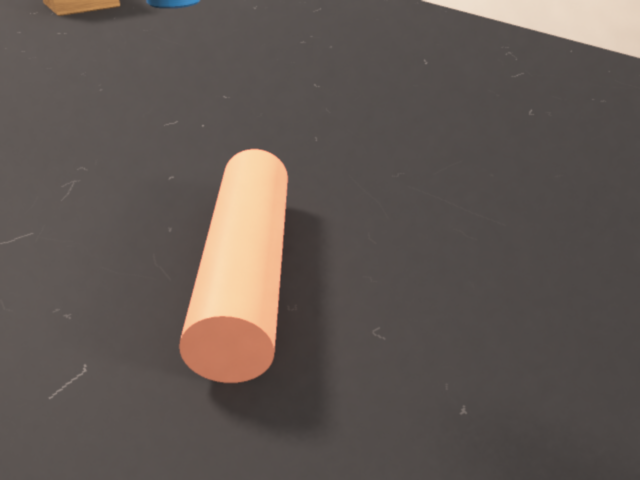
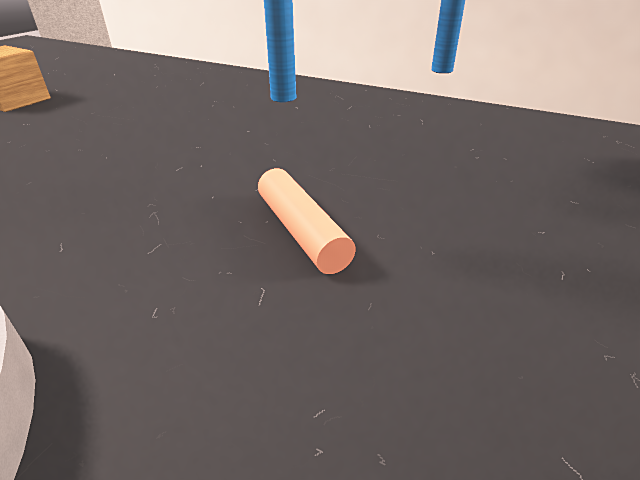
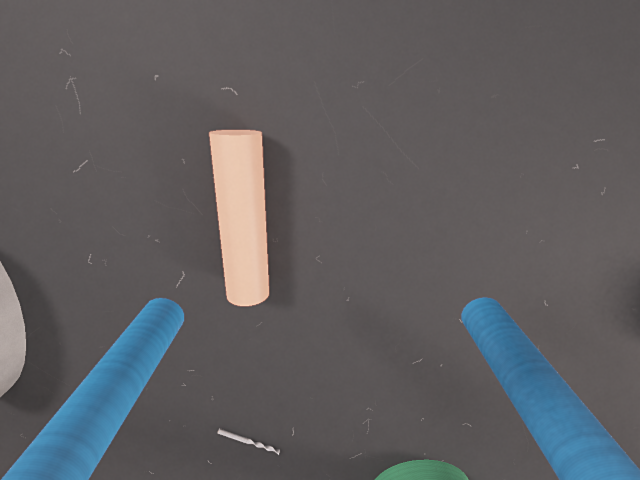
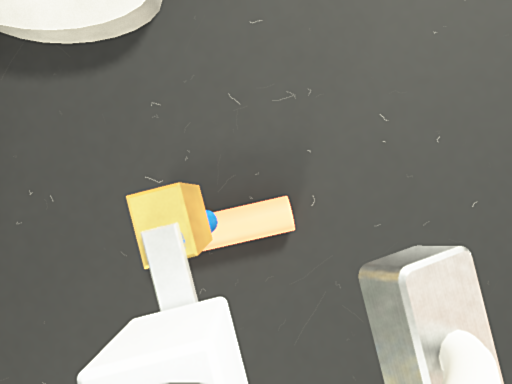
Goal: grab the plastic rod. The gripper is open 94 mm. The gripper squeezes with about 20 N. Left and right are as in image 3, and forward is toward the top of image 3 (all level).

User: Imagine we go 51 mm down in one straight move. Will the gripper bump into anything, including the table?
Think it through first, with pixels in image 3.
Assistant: Path of the gripper's tip: (322, 313) to (322, 248)
Height above the table: 91 mm to 40 mm
Nothing is in the way.
Answer: No
